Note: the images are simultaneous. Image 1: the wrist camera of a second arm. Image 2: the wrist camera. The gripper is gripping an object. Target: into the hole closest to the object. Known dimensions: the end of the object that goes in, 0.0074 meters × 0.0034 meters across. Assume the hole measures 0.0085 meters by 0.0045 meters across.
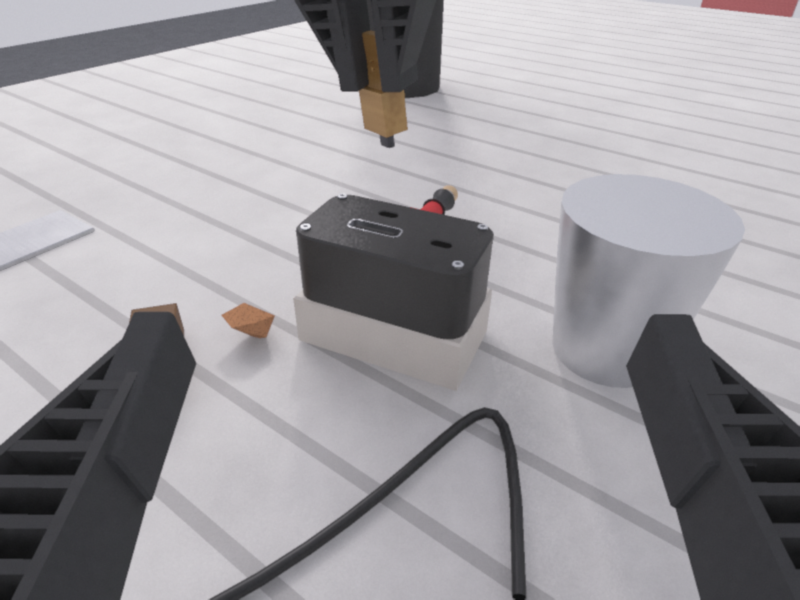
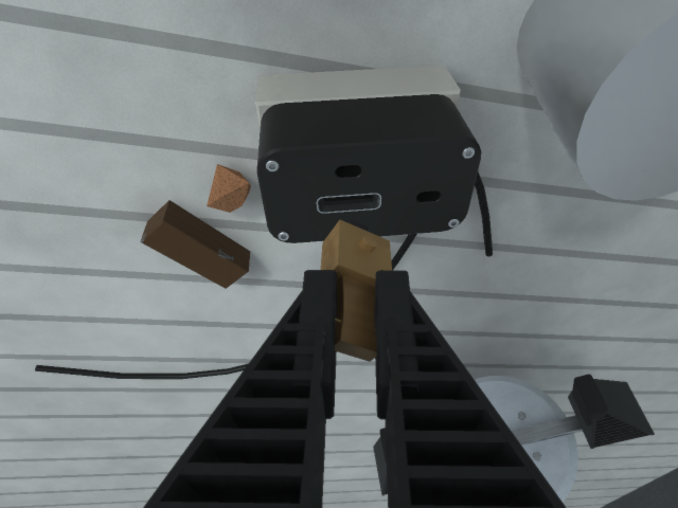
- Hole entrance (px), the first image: (388, 214)
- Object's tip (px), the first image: (387, 145)
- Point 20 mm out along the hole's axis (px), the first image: (388, 168)
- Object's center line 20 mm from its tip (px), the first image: (381, 92)
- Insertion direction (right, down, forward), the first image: [-0.01, 0.80, 0.60]
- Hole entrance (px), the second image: (348, 172)
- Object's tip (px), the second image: (356, 226)
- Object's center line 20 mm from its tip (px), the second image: (355, 280)
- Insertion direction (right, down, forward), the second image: [-0.10, -0.71, 0.70]
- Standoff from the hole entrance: 28.8 mm
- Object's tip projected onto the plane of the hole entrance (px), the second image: (345, 168)
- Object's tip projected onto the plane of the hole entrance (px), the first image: (387, 212)
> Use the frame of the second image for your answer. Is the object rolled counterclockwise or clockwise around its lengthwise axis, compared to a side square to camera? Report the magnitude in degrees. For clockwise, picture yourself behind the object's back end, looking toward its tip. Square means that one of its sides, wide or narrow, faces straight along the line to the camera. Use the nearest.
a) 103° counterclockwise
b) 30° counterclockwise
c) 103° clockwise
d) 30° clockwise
d
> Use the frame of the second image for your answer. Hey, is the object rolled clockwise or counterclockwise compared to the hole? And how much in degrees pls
30° clockwise
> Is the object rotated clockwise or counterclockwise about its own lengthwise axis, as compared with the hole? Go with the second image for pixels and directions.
Clockwise
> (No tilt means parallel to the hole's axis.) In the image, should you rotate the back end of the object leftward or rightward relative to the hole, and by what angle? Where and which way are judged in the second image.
Rightward, 7°
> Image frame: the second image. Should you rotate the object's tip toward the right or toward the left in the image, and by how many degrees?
Toward the left, 7°
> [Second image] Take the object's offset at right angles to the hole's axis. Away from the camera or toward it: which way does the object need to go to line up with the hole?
away
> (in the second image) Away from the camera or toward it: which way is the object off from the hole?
toward
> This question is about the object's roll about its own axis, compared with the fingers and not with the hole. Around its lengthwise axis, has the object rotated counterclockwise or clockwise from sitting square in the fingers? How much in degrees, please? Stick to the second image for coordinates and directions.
30° clockwise
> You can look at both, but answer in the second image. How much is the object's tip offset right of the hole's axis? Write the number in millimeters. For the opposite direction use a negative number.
-0.7
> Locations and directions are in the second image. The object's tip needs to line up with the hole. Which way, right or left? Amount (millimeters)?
0.7 mm right
